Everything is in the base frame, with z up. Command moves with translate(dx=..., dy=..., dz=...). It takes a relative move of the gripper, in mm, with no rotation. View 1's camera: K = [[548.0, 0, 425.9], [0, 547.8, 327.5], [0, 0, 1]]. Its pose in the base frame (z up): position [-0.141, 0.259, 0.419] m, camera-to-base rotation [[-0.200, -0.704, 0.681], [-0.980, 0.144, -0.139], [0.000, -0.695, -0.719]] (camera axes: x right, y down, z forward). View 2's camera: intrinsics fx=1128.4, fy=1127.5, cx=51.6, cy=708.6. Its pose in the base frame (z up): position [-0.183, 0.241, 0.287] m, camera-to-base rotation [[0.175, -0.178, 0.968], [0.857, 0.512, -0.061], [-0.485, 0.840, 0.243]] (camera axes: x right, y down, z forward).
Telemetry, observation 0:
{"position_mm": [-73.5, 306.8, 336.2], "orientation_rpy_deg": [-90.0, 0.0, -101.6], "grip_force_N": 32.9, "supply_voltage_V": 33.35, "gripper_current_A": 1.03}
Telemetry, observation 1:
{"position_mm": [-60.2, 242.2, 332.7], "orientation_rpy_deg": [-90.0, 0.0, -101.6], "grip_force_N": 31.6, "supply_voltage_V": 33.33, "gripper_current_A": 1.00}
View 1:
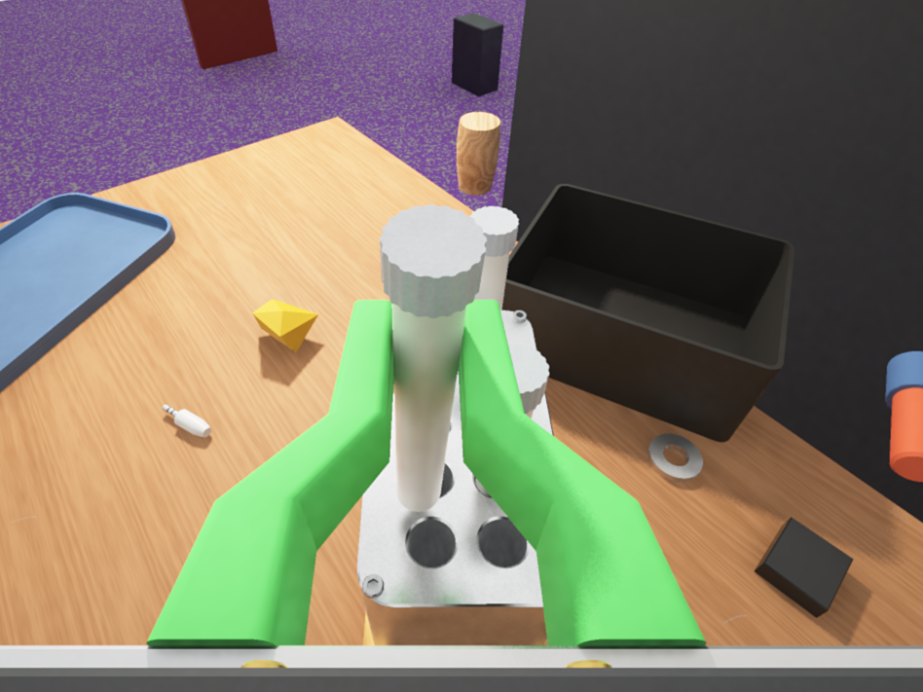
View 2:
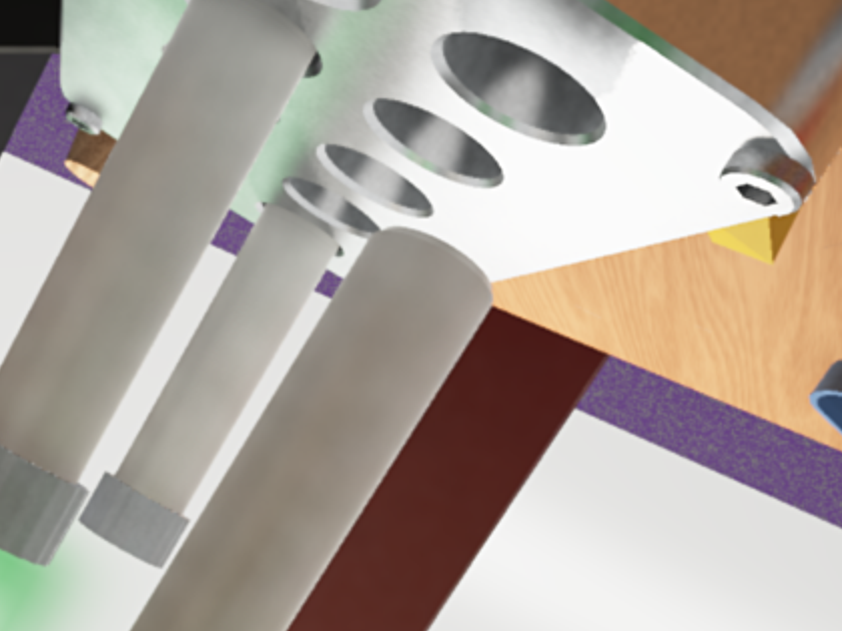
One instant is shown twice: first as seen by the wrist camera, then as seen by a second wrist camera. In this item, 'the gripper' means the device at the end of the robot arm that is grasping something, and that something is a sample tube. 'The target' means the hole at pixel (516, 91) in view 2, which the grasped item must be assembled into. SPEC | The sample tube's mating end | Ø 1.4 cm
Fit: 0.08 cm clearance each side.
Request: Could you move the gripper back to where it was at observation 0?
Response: translate(dx=-13.3, dy=64.6, dz=3.5)

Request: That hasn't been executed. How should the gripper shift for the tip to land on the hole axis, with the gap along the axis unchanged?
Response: translate(dx=-11.7, dy=-2.0, dz=0.0)
